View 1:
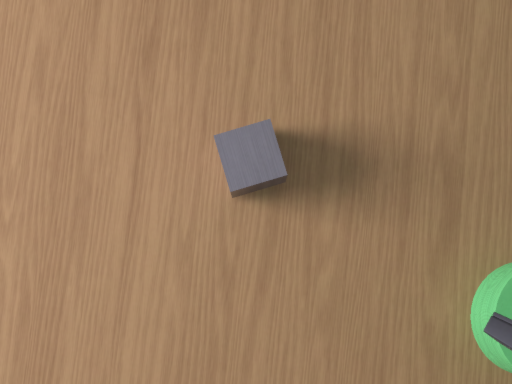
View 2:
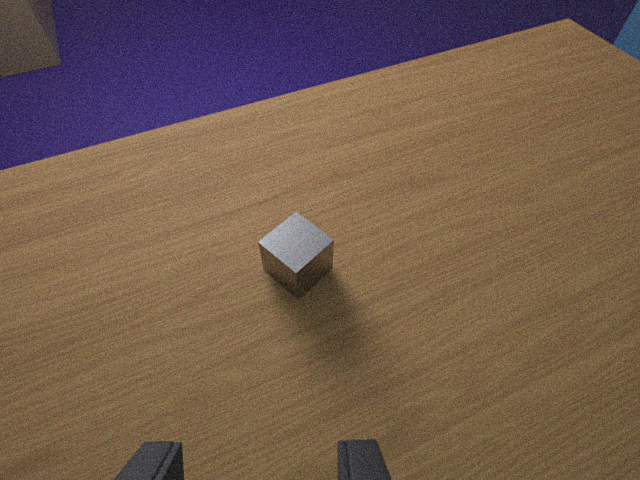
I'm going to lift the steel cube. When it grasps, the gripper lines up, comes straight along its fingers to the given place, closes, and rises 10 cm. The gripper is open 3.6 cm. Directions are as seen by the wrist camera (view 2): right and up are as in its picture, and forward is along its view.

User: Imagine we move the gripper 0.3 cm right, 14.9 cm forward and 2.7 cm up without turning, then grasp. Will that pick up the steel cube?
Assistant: No.

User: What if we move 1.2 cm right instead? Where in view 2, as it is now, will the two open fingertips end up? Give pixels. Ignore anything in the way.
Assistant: (235, 467) and (388, 465)

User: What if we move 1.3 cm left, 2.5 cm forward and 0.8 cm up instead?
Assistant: (167, 394) and (289, 393)

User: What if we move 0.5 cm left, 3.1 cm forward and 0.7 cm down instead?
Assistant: (201, 436) and (318, 435)
